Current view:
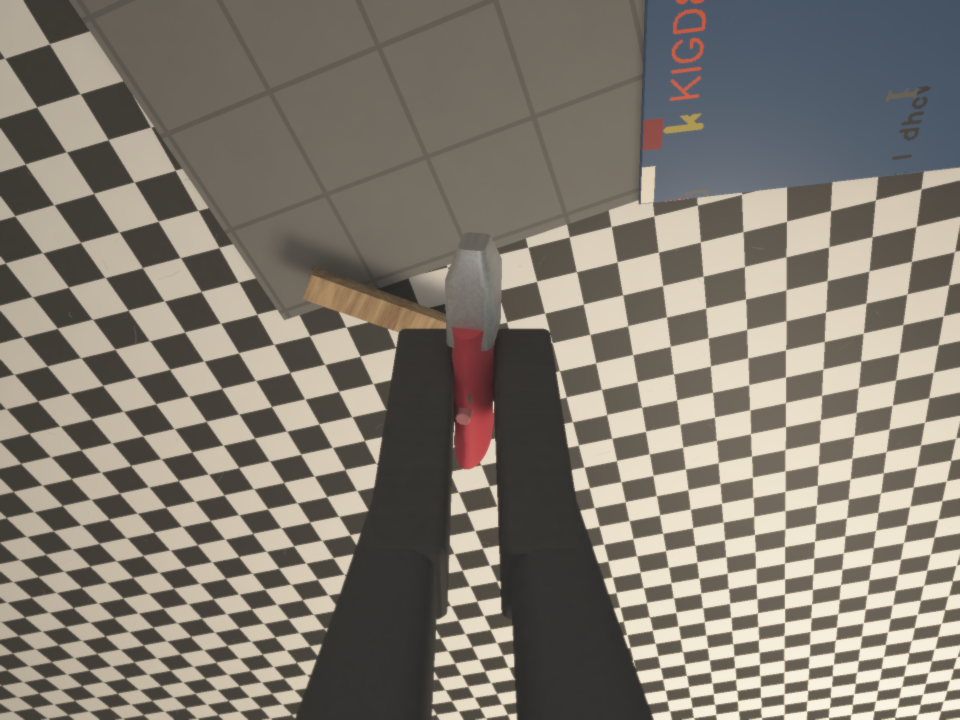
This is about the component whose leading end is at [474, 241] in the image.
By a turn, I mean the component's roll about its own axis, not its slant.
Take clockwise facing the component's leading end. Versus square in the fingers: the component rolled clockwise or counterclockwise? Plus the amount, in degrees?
11° clockwise
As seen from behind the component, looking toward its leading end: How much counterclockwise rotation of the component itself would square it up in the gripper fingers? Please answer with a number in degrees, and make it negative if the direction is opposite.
-11
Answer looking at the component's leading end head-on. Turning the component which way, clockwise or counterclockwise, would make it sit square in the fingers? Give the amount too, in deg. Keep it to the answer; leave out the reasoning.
11° counterclockwise
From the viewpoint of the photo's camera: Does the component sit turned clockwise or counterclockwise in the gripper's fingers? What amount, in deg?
11° clockwise
